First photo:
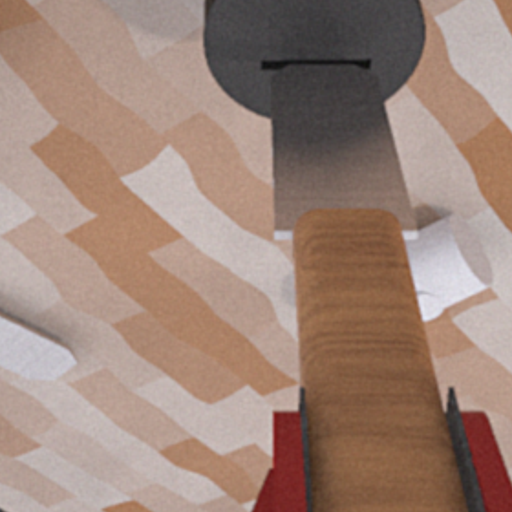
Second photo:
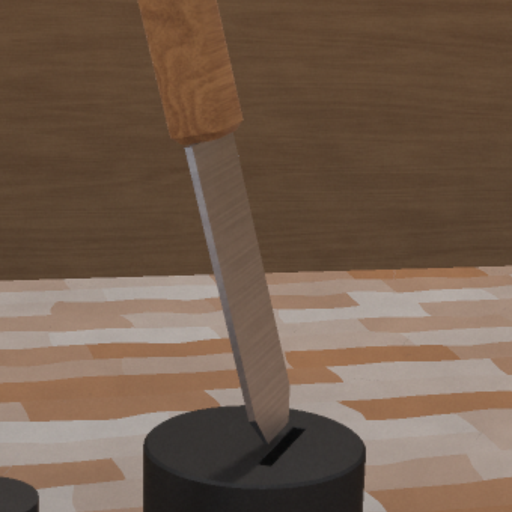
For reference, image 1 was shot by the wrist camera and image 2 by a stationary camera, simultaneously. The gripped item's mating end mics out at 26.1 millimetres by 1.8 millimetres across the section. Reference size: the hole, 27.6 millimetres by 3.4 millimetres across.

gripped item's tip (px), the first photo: (321, 66)
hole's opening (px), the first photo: (316, 65)
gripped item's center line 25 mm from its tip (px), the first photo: (328, 111)
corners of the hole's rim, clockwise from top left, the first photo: (261, 60), (371, 59), (370, 70), (261, 71)
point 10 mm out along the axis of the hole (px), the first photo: (318, 91)
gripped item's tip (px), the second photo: (276, 433)
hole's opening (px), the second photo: (282, 445)
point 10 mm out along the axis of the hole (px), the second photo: (283, 408)
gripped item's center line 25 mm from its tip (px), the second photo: (255, 338)
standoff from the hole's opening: 0.003 m
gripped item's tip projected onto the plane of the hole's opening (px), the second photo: (276, 442)
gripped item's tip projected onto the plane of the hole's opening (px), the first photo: (321, 59)
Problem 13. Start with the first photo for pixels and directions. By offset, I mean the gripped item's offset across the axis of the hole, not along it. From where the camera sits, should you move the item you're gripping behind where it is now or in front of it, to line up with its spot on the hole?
Behind
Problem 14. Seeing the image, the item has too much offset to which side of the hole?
The right
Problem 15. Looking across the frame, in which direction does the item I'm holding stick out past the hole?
To the right.
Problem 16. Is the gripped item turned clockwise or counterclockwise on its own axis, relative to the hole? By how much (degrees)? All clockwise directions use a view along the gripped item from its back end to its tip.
0 degrees
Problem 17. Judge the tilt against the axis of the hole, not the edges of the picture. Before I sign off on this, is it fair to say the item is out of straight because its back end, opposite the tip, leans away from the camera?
No
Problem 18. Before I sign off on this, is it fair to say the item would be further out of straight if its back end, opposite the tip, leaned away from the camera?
No
